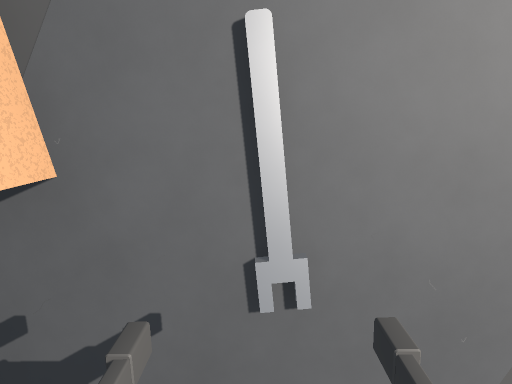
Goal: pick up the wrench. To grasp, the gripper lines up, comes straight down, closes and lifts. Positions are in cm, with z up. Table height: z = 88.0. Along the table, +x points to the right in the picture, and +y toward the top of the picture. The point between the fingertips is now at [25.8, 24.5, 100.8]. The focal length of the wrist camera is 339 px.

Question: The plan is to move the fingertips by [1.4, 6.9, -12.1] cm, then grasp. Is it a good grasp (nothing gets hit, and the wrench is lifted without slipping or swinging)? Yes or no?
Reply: Yes

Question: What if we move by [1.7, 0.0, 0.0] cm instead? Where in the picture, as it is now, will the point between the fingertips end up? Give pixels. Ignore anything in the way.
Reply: [307, 334]
